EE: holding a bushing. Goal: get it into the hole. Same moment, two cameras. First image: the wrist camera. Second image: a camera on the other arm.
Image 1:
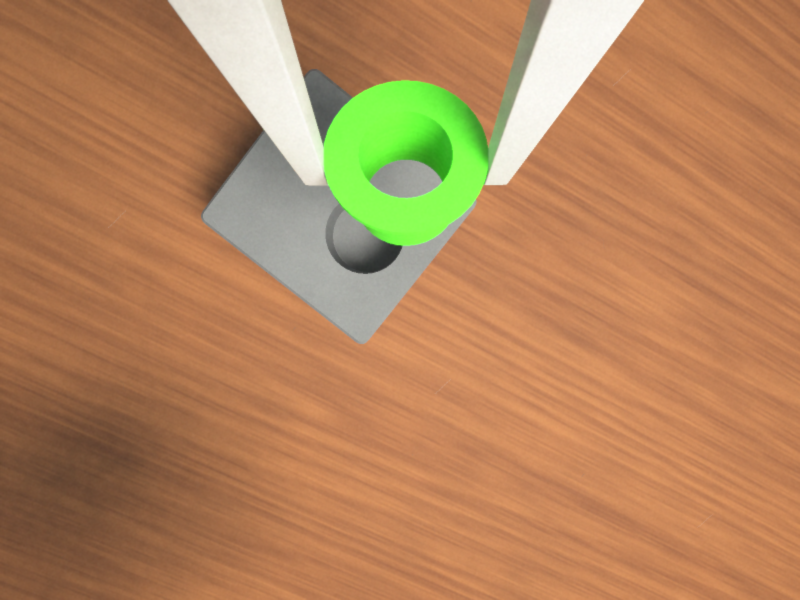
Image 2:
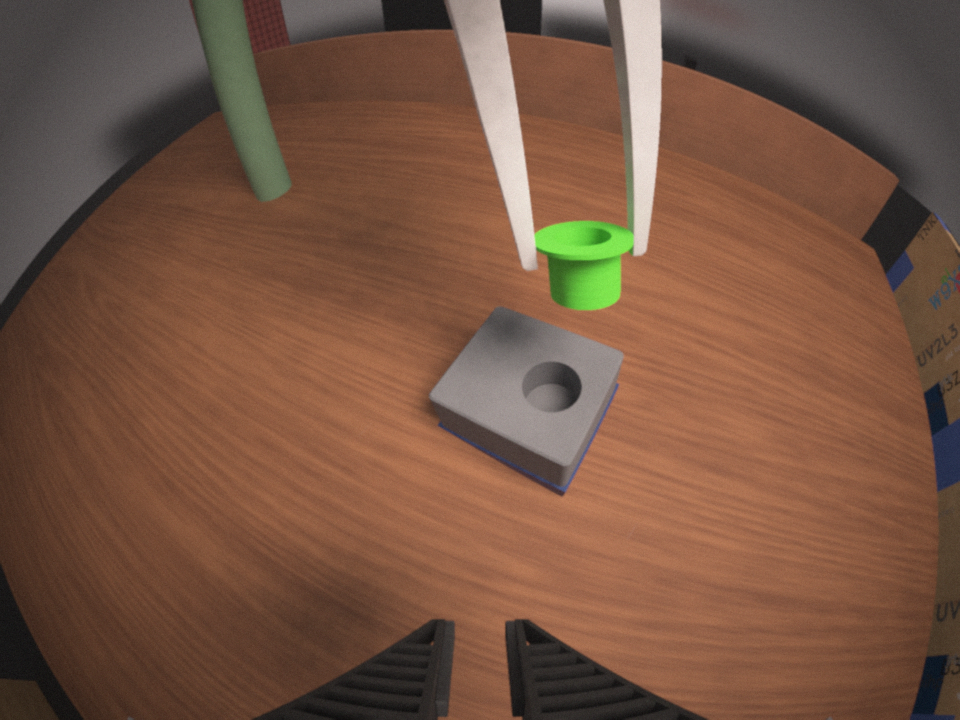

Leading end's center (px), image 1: (405, 196)
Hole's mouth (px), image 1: (364, 234)
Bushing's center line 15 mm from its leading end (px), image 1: (405, 174)
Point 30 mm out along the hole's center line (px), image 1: (358, 230)
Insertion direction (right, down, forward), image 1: [0.01, -0.08, 1.00]
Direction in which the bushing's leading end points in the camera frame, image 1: [0.01, 0.22, 0.98]
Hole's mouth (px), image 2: (551, 385)
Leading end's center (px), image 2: (585, 292)
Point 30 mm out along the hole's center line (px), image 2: (552, 352)
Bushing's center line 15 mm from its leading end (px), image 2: (584, 261)
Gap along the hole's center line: 57.7 mm
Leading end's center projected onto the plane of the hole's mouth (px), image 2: (577, 367)
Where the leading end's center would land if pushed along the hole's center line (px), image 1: (405, 212)
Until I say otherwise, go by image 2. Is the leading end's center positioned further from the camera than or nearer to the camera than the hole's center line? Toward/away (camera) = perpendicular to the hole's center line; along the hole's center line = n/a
Further
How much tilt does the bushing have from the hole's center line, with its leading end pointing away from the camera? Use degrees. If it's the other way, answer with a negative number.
-16
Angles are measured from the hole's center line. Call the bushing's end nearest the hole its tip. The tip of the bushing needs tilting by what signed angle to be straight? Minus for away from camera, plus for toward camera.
-16°
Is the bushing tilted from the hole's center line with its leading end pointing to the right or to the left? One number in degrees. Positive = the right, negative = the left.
5
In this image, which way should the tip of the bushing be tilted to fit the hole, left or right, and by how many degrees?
Left, 5 degrees
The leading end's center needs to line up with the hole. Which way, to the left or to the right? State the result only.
Left
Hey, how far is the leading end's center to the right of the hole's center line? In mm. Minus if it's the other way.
13.3
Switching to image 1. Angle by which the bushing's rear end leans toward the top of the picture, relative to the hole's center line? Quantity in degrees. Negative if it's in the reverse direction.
17
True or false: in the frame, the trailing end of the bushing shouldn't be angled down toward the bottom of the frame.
False
